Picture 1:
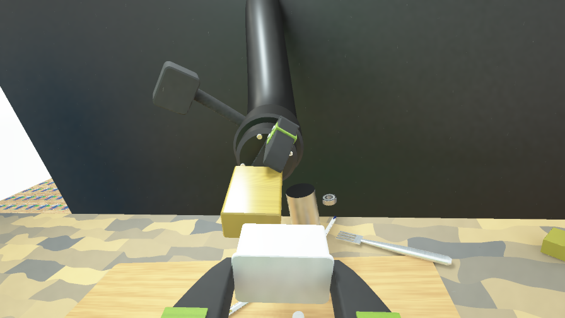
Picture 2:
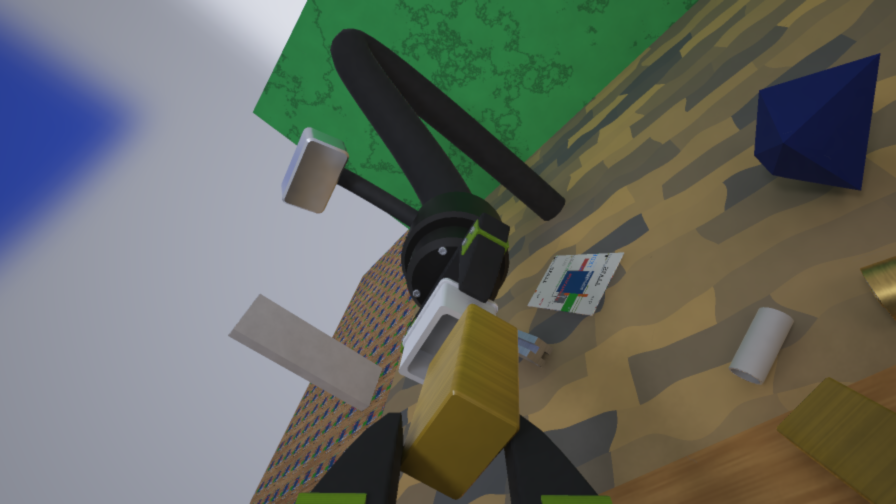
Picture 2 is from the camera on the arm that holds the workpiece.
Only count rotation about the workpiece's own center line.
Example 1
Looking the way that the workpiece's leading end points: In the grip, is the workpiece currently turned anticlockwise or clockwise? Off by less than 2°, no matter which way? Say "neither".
clockwise
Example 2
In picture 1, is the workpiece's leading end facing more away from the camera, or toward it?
toward
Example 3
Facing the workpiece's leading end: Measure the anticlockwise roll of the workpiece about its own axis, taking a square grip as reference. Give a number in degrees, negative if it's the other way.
29
